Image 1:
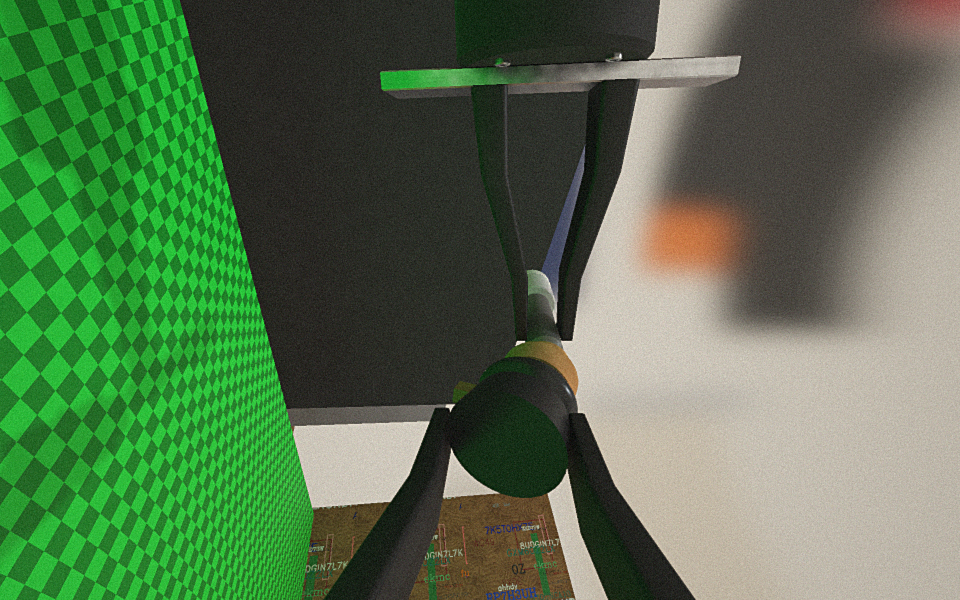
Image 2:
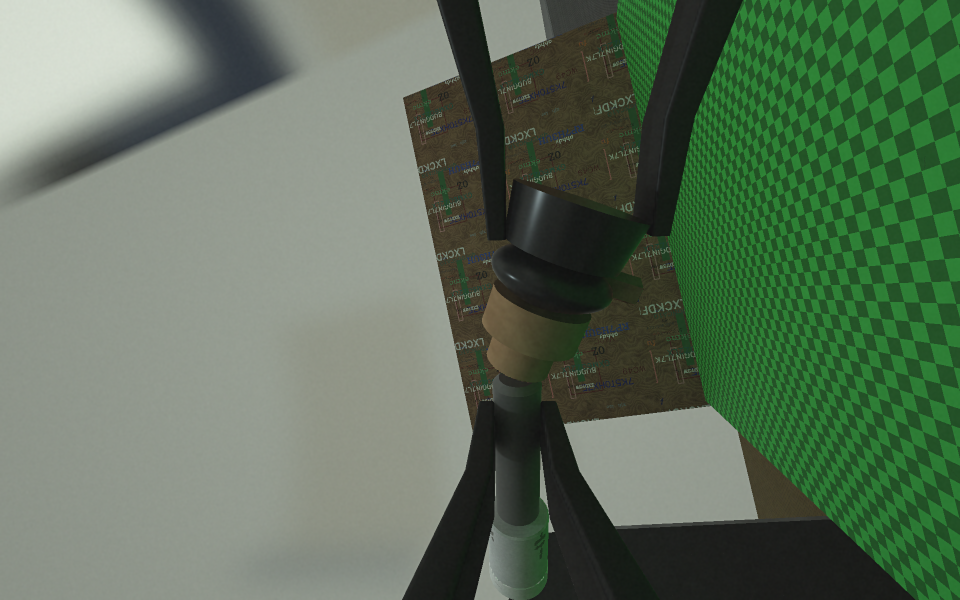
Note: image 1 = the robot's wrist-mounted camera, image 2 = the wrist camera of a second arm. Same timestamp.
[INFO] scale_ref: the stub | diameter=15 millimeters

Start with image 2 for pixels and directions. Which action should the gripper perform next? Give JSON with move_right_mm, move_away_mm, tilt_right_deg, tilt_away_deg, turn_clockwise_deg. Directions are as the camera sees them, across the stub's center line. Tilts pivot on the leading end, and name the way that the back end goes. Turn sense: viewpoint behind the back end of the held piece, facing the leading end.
{"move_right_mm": -0.1, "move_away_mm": -1.8, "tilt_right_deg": -19, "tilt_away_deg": -1, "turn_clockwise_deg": 0}
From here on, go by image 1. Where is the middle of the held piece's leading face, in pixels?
(545, 363)
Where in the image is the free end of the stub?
(545, 354)
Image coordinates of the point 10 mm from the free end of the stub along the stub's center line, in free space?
(548, 367)
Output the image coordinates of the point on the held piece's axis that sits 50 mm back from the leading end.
(504, 444)
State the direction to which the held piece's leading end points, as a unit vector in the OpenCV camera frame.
[0.39, -0.34, 0.86]
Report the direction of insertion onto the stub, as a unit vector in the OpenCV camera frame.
[0.07, -0.35, 0.93]
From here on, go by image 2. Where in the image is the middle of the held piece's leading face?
(516, 363)
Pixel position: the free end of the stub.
(516, 377)
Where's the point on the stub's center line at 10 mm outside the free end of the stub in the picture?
(516, 347)
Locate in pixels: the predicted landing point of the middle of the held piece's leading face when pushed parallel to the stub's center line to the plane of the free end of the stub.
(517, 373)
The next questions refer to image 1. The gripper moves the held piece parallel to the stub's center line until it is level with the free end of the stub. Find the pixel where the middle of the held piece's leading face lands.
(544, 358)
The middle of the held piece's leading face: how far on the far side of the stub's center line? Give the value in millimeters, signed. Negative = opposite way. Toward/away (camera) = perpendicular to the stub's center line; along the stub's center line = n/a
1.7
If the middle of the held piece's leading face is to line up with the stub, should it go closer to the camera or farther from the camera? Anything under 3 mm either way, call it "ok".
ok
